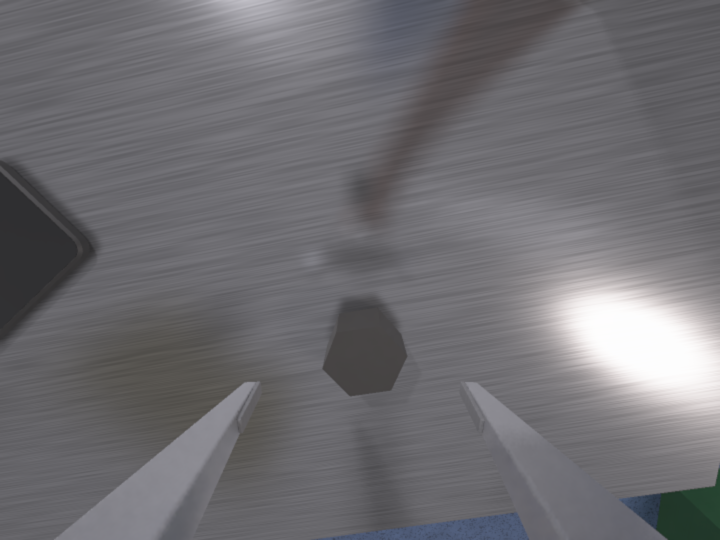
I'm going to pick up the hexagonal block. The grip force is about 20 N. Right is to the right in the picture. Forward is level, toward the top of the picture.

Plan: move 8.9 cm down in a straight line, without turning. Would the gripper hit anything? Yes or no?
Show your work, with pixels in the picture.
Path of the gripper's tip: (360, 386) to (360, 306)
Height above the table: 8.3 cm to -0.6 cm
After 8.3 cm, a finger hits the table at (423, 306).
Answer: Yes
